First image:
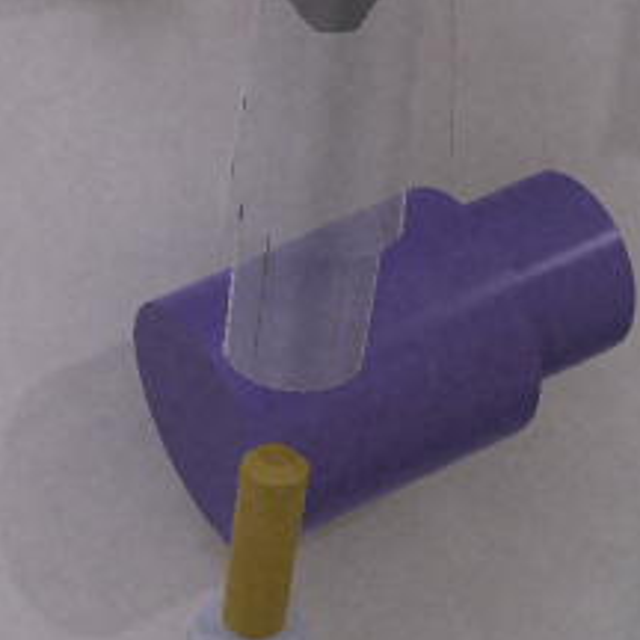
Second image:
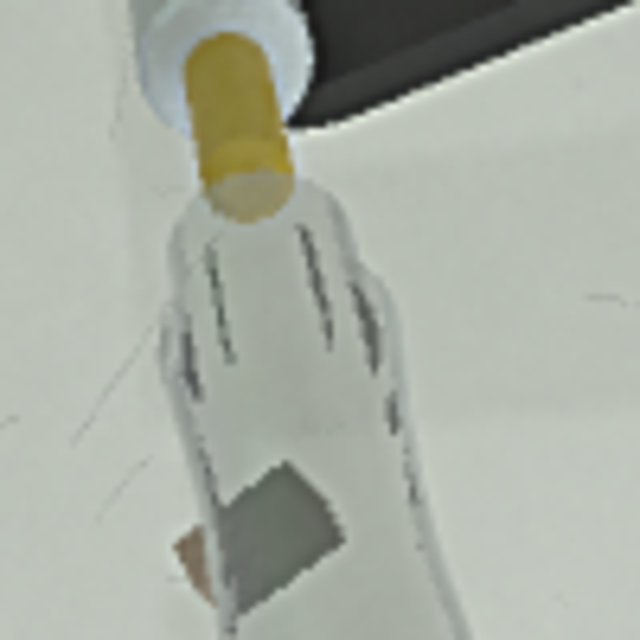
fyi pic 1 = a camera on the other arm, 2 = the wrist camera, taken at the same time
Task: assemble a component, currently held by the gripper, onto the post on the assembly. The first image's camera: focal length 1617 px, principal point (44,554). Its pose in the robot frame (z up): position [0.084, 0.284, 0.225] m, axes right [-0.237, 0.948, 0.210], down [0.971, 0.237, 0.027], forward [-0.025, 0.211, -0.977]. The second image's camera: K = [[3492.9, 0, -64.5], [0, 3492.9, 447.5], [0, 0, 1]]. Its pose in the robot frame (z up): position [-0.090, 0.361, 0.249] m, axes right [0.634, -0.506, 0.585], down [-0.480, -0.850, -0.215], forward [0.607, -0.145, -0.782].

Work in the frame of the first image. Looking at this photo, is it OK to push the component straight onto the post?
Yes. It's lined up and straight, so push it straight on.
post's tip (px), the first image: (276,455)
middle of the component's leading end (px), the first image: (292,356)
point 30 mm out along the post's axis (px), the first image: (322,134)
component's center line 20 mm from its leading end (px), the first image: (323,133)
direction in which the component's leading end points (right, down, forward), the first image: [-0.02, 0.79, 0.61]
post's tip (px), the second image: (249,188)
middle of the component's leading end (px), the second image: (260,255)
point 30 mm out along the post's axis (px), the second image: (294,409)
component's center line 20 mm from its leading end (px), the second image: (293,409)
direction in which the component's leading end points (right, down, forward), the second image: [-0.01, -0.49, 0.87]
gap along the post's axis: 10.0 mm
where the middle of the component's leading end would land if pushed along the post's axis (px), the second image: (247,186)
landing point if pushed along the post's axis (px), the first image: (278,454)
